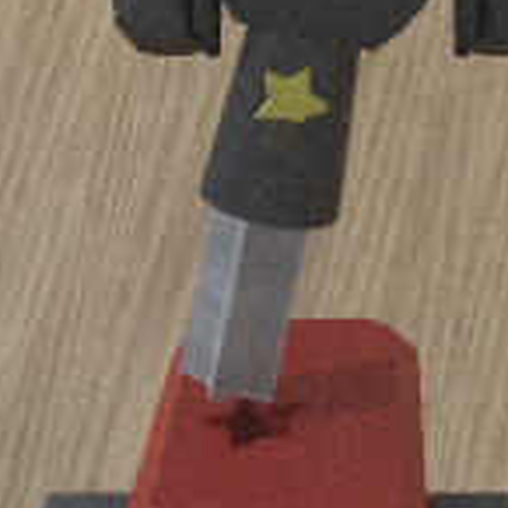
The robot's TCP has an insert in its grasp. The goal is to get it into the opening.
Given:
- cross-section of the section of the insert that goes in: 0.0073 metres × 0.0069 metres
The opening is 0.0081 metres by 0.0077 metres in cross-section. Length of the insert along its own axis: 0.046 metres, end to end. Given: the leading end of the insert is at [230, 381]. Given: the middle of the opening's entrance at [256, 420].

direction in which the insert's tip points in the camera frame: [-0.21, 0.95, 0.22]
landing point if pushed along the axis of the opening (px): [231, 411]
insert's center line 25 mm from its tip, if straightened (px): [221, 51]

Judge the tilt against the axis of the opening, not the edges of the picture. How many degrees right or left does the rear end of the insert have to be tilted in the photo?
12.4° left.
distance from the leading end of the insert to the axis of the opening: 2.4 mm
